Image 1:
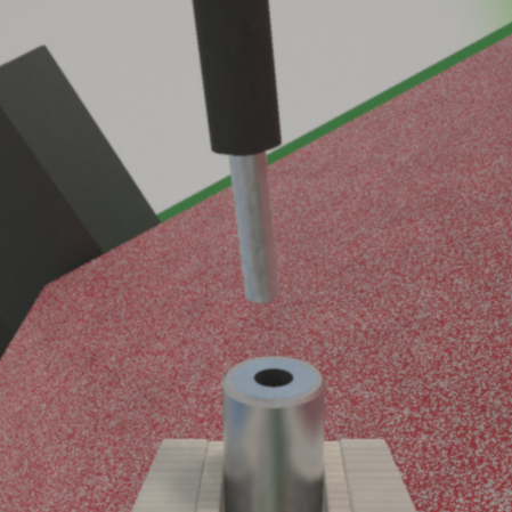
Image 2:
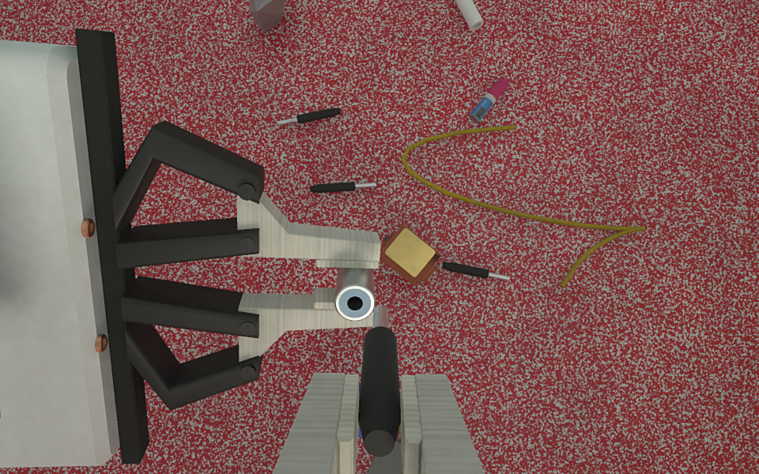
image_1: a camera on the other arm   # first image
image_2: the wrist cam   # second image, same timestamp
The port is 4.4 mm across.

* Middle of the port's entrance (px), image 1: (273, 378)
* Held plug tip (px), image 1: (263, 299)
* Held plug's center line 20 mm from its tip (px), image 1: (244, 127)
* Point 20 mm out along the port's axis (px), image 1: (273, 199)
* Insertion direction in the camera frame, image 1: [0.00, 0.95, 0.31]
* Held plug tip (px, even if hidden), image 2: (380, 311)
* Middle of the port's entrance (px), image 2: (354, 303)
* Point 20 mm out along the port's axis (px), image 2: (354, 341)
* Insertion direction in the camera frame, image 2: [-0.04, -0.33, 0.94]
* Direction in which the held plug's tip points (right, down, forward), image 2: [0.01, -0.24, 0.97]
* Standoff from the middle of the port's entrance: 6.4 mm
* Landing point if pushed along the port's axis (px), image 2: (379, 300)
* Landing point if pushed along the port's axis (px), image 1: (263, 350)

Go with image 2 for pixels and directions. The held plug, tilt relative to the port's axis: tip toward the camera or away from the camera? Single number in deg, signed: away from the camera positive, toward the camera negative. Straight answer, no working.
6

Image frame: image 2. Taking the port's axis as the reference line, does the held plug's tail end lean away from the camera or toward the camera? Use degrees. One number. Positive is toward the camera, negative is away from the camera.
6

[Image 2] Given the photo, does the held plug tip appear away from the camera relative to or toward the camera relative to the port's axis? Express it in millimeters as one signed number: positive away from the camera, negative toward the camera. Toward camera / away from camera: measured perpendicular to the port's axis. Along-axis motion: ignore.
-0.4

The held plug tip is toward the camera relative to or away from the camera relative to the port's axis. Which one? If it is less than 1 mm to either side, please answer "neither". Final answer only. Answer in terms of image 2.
neither

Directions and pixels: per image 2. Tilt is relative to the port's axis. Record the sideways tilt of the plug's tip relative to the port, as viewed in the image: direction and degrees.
Right, 3°

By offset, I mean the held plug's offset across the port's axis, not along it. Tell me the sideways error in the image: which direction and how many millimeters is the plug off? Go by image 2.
Right, 6.8 mm

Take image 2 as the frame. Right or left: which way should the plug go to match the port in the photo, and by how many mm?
Left, 6.8 mm

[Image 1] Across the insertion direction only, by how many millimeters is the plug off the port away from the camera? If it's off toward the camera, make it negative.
+6.8 mm

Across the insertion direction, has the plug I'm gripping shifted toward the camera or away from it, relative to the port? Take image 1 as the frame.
It has shifted away from the camera.
